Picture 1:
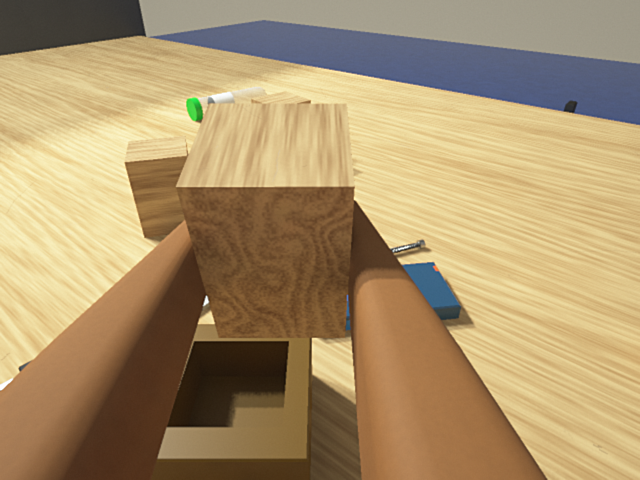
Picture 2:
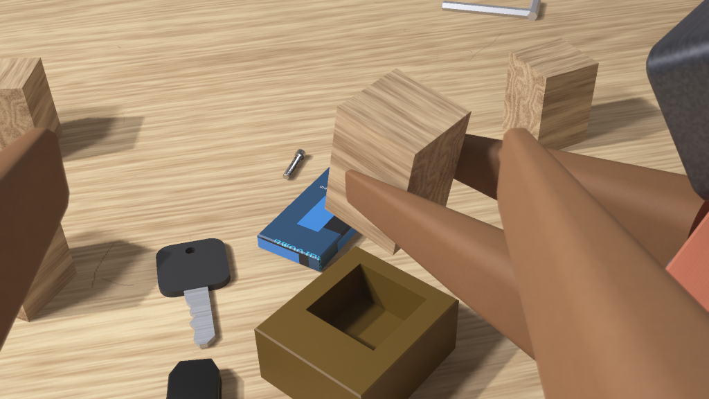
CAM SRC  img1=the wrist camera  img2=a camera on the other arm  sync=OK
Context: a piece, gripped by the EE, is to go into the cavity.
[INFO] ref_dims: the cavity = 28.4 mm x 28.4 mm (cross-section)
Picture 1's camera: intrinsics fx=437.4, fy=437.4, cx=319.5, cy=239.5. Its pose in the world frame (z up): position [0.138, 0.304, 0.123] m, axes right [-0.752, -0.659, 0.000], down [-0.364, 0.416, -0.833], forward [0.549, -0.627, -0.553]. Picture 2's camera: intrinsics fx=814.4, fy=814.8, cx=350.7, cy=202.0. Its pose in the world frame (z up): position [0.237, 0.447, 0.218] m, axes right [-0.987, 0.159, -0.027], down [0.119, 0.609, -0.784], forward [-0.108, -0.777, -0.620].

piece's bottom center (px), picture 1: [285, 289]
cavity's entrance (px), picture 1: [233, 379]
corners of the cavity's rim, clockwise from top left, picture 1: [193, 340], [289, 340], [282, 427], [165, 427]
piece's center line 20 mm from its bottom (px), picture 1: [280, 227]
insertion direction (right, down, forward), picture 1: [0.00, 0.83, 0.55]
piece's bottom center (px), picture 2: [385, 209]
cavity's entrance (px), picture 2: [366, 304]
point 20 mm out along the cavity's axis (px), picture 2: [365, 259]
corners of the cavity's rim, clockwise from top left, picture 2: [305, 309], [360, 263], [426, 299], [373, 350]
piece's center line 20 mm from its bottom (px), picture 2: [394, 163]
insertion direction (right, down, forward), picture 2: [0.03, 0.78, 0.62]
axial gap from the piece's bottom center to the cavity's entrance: 28.6 mm
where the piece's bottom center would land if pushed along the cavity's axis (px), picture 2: [385, 274]
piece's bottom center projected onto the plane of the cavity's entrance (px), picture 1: [289, 368]
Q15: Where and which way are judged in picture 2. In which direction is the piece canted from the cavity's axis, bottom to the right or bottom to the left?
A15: left
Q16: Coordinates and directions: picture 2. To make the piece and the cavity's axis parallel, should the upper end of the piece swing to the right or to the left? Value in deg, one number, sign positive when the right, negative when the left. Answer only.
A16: -8
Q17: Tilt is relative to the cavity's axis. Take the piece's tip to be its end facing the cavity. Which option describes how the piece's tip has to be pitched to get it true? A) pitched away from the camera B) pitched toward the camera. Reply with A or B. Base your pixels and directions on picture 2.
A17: B
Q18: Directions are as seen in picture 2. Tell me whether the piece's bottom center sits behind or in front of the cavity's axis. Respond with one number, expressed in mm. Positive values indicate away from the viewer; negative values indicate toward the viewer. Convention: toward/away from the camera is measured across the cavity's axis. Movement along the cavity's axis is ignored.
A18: 14.0
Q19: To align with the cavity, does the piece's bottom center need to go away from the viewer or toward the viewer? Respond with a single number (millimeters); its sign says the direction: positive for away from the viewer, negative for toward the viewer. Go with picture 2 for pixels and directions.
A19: -14.0
